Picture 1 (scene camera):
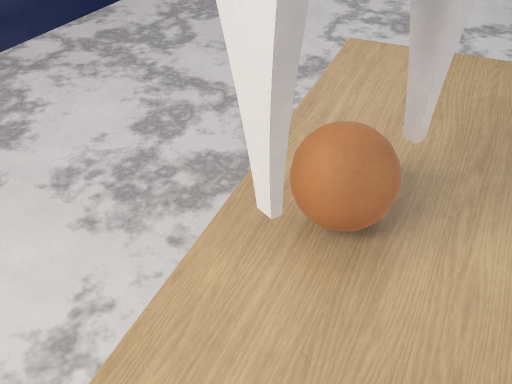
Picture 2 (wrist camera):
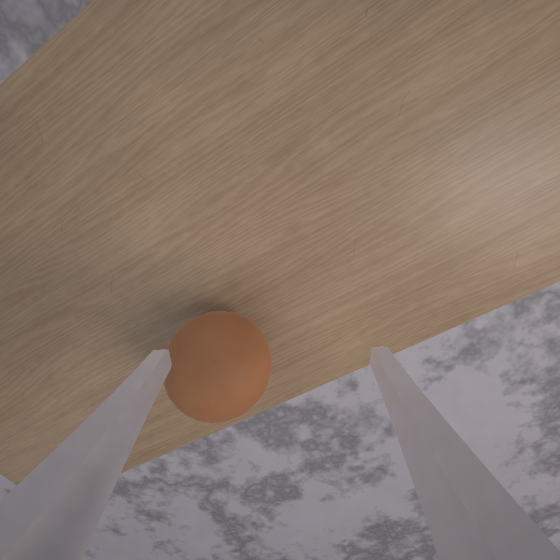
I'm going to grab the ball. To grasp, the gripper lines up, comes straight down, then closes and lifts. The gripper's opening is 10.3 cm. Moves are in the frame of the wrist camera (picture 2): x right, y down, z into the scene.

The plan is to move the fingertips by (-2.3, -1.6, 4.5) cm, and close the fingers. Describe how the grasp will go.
A finger catches its edge, and pushes it aside.
